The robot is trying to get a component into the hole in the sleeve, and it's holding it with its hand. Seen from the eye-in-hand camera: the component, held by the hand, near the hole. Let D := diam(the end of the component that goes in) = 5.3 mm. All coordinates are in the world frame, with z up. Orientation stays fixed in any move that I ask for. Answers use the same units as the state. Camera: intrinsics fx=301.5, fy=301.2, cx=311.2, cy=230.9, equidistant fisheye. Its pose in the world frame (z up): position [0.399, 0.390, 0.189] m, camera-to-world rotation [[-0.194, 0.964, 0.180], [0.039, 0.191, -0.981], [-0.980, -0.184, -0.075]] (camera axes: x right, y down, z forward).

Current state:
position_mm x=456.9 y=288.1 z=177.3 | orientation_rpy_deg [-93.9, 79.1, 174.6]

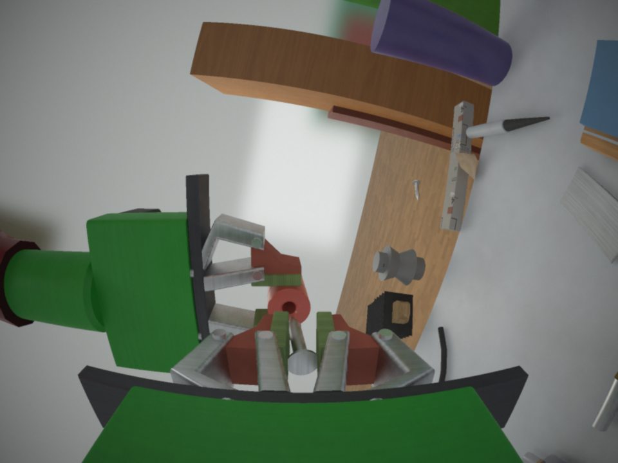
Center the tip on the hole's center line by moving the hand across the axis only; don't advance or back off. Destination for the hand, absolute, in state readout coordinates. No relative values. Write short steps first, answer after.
Now at x=456.9 y=288.1 z=177.3
Move by x=1.7 y=0.0 z=0.2
x: 456.9 + 1.7 = 458.6
y: 288.1 + 0.0 = 288.1
z: 177.3 + 0.2 = 177.5
Answer: x=458.6 y=288.1 z=177.5
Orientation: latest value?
[-93.9, 79.1, 174.6]
